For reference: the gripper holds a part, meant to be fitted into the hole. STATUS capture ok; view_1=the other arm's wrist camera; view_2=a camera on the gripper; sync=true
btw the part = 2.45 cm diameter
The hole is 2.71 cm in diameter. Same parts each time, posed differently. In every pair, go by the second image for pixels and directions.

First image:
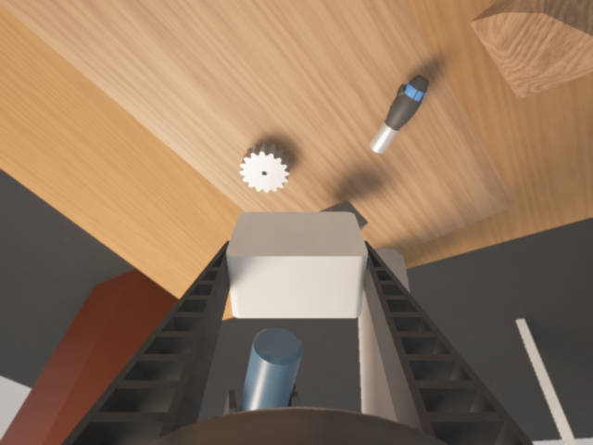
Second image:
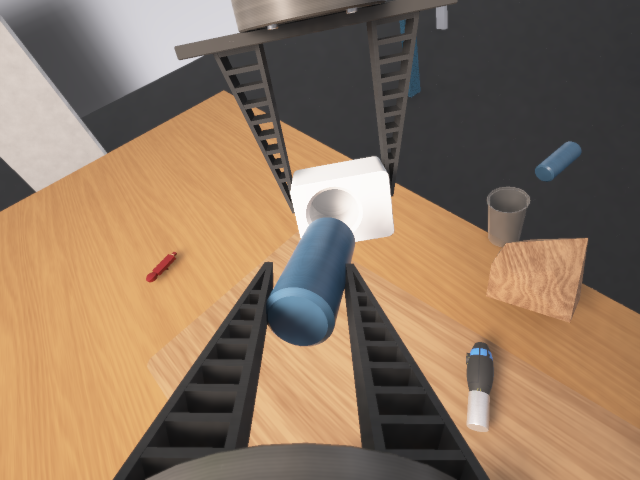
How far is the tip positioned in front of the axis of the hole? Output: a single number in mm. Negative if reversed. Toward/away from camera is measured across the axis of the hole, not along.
1
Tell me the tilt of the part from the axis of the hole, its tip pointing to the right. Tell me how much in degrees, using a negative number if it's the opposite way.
12
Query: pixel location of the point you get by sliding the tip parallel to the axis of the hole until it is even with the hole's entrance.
[327, 213]
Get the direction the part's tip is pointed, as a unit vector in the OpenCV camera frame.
[0.20, -0.44, 0.88]

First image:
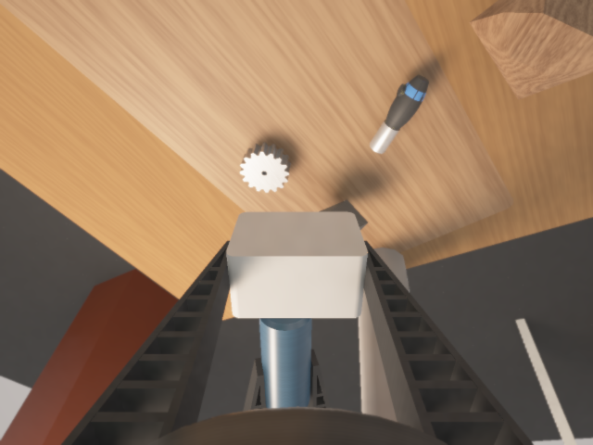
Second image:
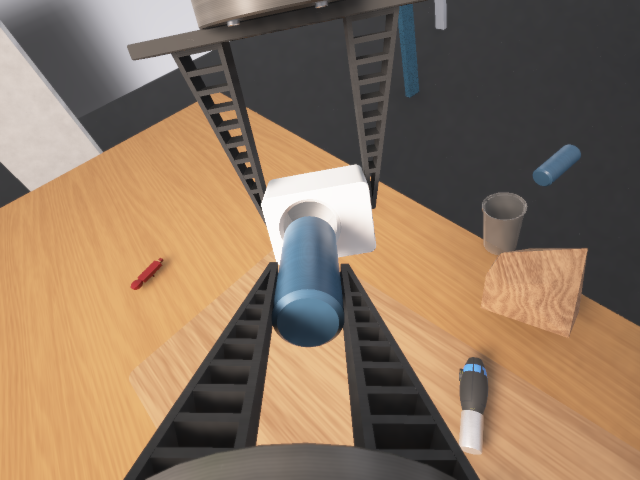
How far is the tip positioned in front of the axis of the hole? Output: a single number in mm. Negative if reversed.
0
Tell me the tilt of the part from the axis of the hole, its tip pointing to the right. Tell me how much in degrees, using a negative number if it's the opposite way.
0
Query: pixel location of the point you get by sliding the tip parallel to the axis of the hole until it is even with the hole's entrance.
[310, 228]
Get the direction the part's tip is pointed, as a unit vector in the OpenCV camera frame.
[-0.01, -0.46, 0.89]

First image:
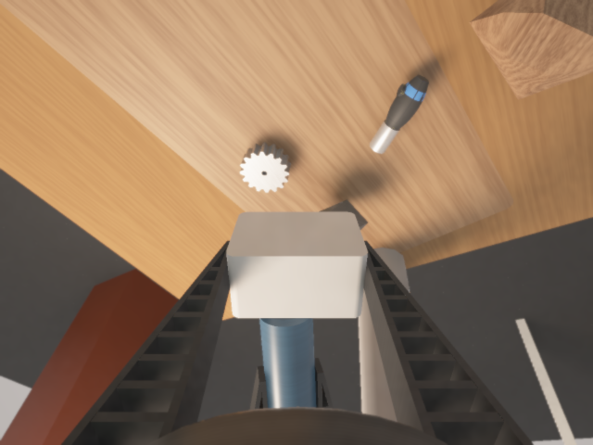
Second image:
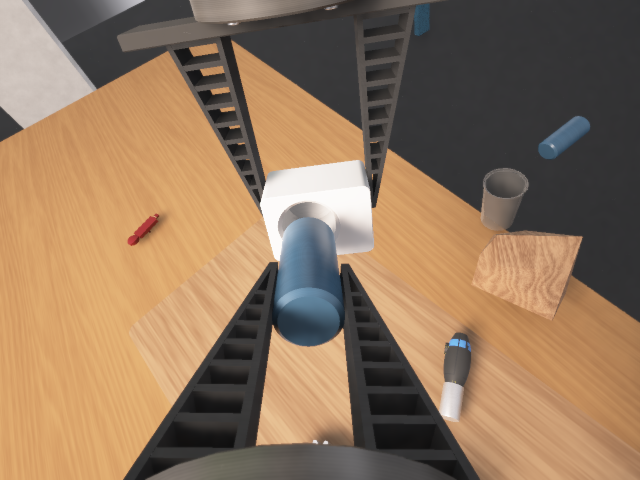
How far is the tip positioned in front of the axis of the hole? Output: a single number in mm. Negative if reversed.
0
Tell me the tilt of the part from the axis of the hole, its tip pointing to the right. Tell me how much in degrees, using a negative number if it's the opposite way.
-1
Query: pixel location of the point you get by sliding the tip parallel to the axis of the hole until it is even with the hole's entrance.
[309, 227]
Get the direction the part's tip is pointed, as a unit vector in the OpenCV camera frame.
[-0.03, -0.44, 0.90]

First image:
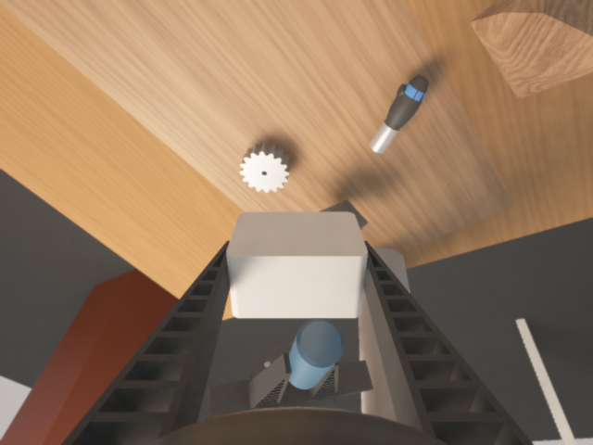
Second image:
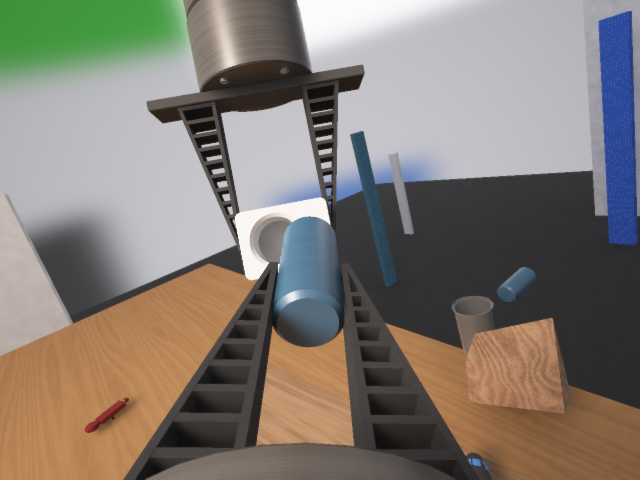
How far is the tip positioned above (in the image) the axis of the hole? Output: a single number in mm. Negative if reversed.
-1
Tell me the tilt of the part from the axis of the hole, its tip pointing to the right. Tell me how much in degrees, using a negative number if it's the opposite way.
2
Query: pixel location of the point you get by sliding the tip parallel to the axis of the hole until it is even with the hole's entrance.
[308, 241]
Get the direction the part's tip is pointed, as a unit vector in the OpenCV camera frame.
[-0.01, -0.46, 0.89]

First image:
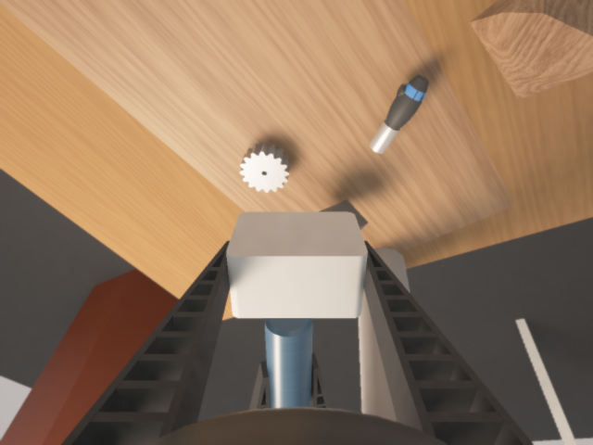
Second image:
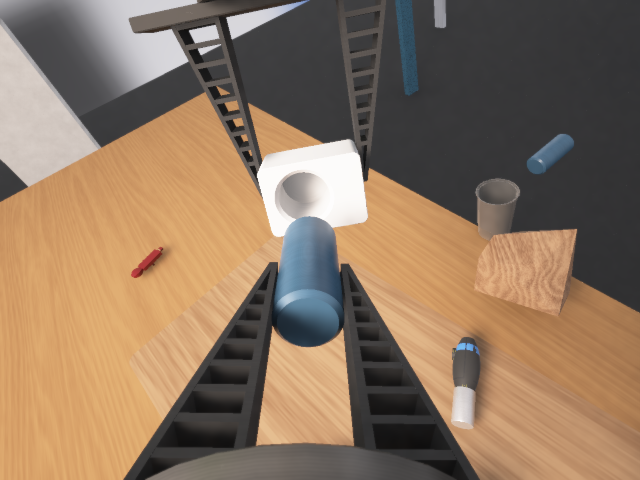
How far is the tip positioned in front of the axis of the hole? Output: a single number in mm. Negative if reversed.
-10
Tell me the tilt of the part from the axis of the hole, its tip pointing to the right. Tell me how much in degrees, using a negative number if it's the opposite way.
0
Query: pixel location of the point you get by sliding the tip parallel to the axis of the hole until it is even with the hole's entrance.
[310, 216]
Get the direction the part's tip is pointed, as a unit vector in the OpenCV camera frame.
[-0.01, -0.46, 0.89]

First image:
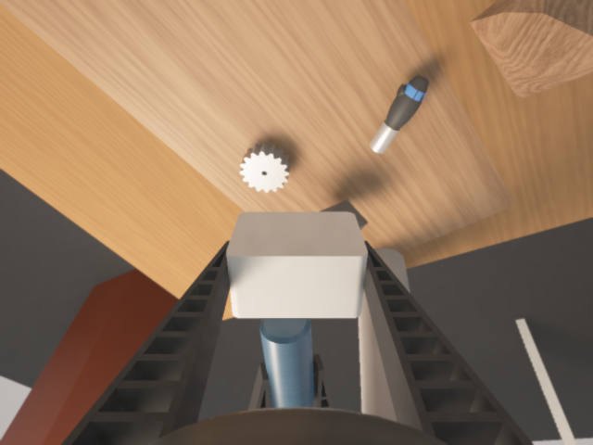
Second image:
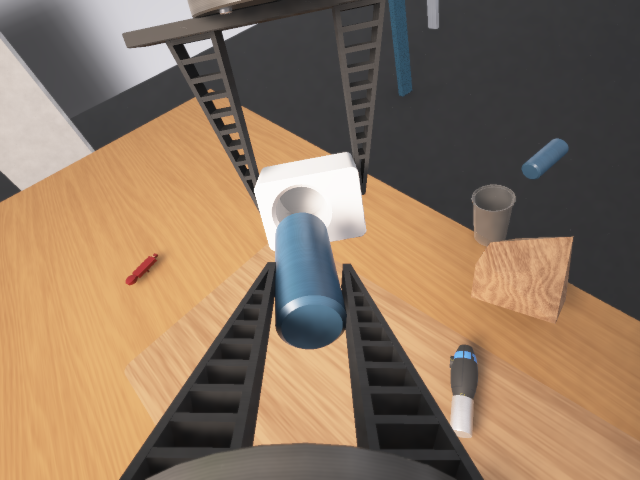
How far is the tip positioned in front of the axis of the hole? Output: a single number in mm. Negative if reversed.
-2
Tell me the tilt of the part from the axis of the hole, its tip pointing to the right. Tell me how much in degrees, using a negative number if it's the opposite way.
-4
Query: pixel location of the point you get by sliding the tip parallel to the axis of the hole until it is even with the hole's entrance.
[301, 216]
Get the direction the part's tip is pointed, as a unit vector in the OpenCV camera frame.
[-0.10, -0.52, 0.85]
